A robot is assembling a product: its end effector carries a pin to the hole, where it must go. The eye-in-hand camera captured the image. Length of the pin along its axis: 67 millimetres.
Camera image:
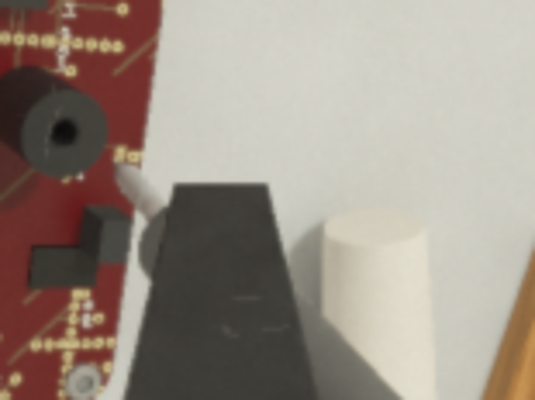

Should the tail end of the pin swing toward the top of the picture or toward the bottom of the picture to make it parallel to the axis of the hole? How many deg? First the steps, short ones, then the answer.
Tip at (116, 162)
10 mm back along its center line: (144, 195)
If it were straight, that would be at (148, 185)
The difference has a component of 10.0 px toward the bottom of the picture
At about 8.11 px/mm, that's 10.0 / 8.11 = 1.2 mm
Its tail end leans asin(1.2 / 10) = 7° that way, so its tip points toward the top of the picture
Answer: 7 degrees up
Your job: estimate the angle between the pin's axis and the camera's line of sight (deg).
30
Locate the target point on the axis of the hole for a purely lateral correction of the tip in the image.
(101, 160)
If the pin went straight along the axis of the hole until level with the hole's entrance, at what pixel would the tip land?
(79, 137)
